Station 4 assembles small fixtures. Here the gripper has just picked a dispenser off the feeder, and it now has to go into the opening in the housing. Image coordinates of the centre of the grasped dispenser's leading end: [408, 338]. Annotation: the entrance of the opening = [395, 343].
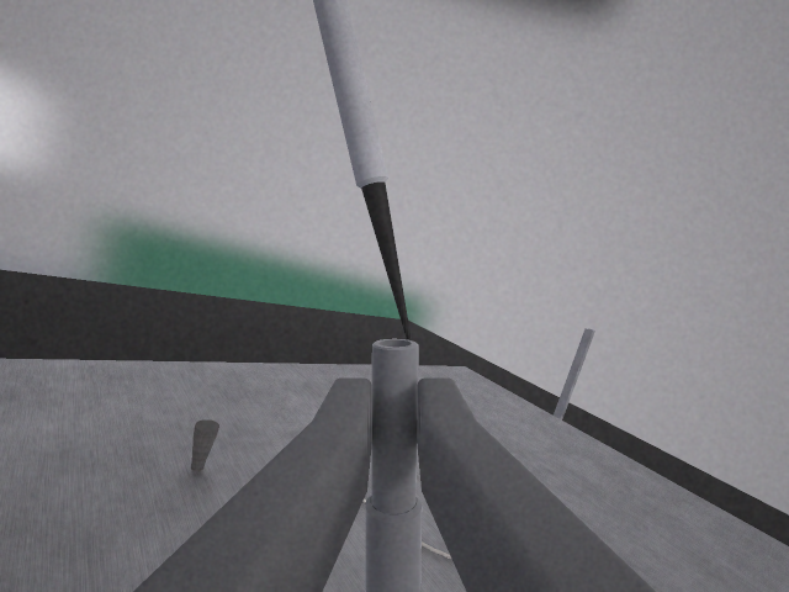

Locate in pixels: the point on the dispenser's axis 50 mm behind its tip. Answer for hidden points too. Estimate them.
[362, 140]

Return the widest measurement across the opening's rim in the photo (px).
32 px

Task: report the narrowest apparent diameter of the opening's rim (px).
7 px

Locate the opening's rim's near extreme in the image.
[394, 346]

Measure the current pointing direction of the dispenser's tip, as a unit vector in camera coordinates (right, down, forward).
[0.23, 0.97, 0.06]

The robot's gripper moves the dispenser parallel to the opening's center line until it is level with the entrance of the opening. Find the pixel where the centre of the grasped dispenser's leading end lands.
[408, 339]

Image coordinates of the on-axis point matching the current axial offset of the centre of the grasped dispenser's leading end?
[395, 342]

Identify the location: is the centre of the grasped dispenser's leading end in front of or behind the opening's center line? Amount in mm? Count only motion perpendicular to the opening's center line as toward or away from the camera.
behind, 4.4 mm

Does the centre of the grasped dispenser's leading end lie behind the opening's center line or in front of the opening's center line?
behind

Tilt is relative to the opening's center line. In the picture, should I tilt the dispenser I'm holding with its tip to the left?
Yes

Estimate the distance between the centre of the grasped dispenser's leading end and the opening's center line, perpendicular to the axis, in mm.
5.5 mm
